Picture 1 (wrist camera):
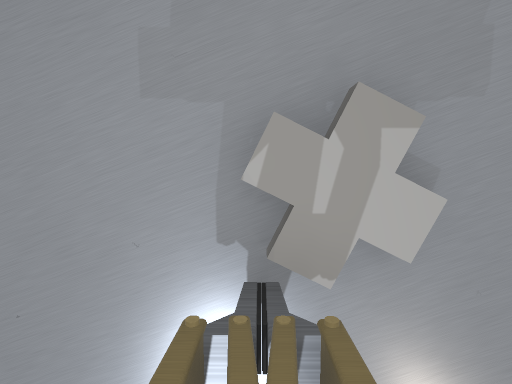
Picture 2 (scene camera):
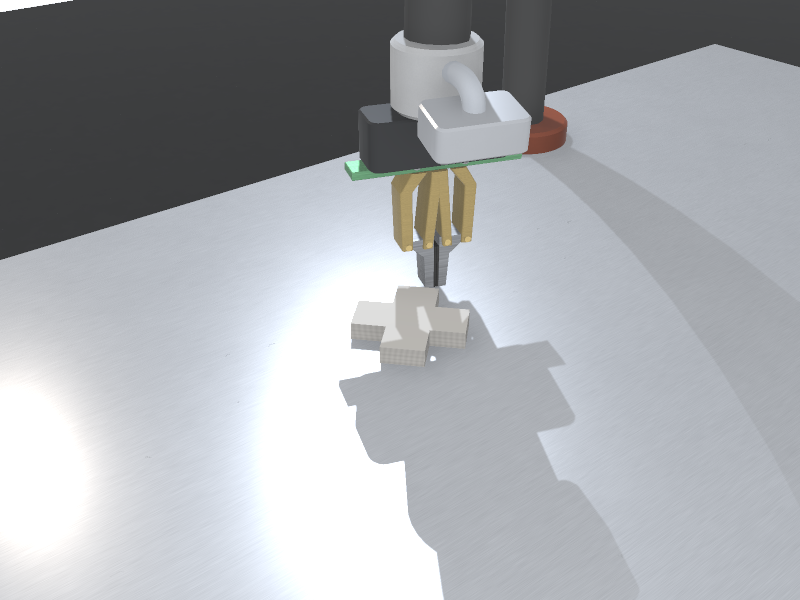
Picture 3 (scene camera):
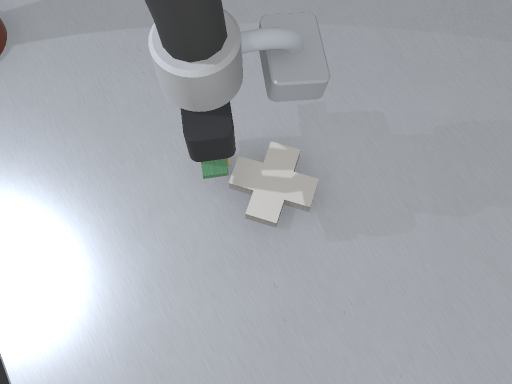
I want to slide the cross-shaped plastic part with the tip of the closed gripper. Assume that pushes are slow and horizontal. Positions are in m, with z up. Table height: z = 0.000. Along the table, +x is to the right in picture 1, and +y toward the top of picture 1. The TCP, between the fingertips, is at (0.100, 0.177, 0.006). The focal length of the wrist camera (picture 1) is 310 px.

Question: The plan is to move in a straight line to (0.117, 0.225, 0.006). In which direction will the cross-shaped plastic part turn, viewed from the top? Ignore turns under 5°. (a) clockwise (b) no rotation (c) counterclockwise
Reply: a

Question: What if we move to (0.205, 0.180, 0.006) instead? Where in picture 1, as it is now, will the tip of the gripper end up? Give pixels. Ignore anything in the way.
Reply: (505, 296)
